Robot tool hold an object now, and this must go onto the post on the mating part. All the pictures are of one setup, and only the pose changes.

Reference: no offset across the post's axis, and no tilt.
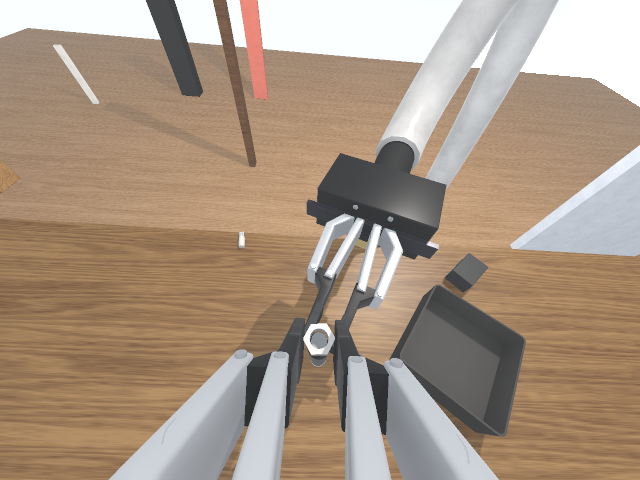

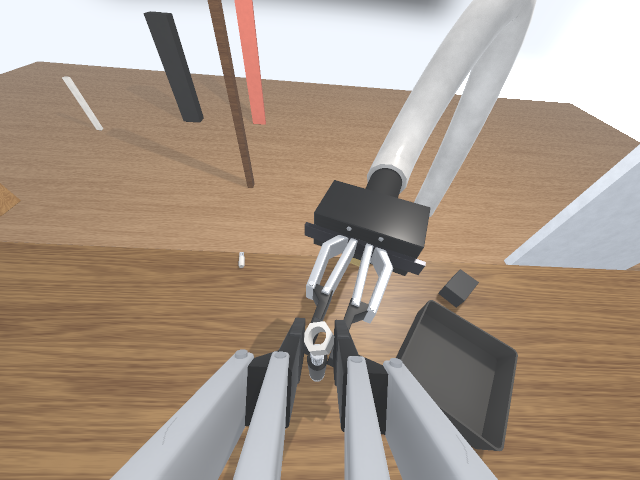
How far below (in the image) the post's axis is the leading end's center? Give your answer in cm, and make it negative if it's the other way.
-0.19
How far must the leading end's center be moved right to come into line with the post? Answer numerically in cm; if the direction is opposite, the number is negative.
-0.22
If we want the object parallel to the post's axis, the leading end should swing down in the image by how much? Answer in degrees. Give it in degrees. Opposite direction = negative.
-7
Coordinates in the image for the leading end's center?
[321, 341]
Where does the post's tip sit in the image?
[317, 351]

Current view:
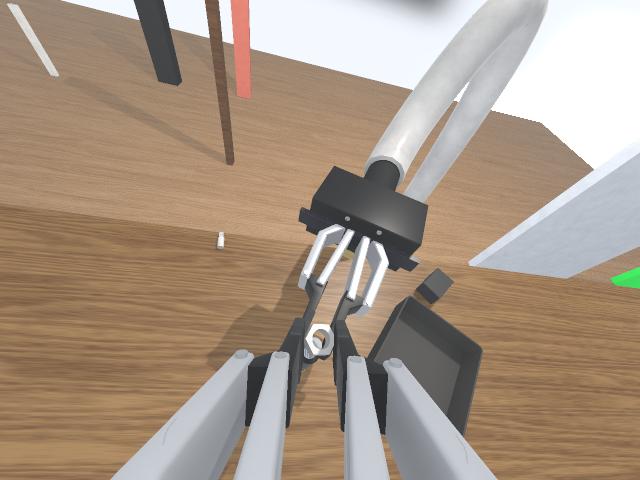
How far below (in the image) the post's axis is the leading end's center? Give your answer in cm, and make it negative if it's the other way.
-0.14
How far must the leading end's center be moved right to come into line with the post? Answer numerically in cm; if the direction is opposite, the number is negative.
-0.01
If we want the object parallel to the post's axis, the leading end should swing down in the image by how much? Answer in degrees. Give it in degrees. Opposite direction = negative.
+3
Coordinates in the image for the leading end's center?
[316, 340]
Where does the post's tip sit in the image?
[314, 345]
